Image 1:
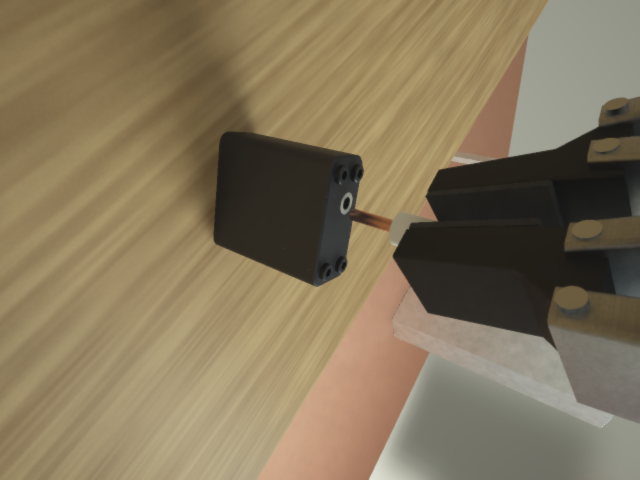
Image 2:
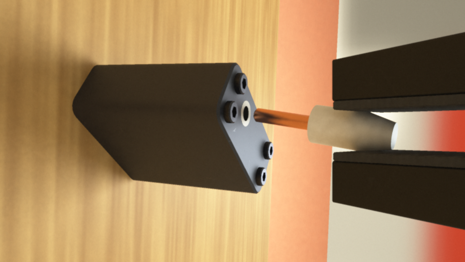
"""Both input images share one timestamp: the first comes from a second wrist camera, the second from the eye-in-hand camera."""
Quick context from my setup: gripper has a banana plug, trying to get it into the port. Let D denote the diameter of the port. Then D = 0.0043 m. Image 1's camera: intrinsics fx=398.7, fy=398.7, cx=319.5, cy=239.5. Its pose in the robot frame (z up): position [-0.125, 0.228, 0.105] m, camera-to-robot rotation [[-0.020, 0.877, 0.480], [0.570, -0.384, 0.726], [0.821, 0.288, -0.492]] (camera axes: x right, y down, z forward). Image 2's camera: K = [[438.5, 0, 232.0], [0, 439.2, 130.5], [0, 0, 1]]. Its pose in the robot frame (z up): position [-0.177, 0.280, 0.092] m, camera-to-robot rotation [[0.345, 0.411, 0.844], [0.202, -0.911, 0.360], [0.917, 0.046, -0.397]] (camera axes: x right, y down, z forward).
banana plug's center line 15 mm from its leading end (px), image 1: (390, 225)
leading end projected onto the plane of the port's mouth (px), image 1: (348, 213)
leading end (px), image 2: (255, 114)

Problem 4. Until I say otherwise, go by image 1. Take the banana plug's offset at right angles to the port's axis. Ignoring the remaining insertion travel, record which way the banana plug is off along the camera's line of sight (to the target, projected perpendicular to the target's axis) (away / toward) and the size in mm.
Away, 3.3 mm

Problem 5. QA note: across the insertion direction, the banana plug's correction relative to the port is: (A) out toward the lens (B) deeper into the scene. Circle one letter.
A
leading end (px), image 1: (352, 214)
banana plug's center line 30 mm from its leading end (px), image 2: (359, 130)

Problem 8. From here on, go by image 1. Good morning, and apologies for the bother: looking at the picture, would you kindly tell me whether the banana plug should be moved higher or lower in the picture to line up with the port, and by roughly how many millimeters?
Higher, by 2.8 mm

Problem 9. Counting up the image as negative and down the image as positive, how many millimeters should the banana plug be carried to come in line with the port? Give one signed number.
-2.8 mm
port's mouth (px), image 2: (245, 113)
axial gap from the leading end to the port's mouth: 1.4 mm
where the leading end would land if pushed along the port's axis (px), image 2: (251, 114)
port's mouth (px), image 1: (346, 203)
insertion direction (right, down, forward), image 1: [-0.82, -0.29, 0.49]
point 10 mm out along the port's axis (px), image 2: (280, 114)
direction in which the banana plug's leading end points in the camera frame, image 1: [-0.72, -0.28, 0.63]
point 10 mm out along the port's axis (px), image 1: (374, 211)

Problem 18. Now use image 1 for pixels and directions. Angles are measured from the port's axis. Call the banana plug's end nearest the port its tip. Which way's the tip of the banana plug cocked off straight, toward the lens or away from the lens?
Away

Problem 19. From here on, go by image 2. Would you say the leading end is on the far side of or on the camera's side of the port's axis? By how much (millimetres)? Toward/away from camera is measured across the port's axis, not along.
far side, 4.4 mm

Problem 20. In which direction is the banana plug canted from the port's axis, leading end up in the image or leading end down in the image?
up

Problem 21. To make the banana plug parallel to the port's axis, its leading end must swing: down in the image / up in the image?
down
